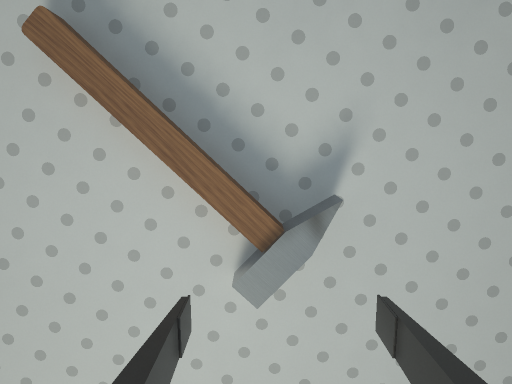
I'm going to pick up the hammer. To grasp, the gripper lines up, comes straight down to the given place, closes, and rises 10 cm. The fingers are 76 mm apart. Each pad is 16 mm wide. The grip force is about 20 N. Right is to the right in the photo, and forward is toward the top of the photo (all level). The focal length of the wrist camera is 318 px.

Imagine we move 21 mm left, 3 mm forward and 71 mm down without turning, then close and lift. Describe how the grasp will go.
A finger hits the hammer on the way in.
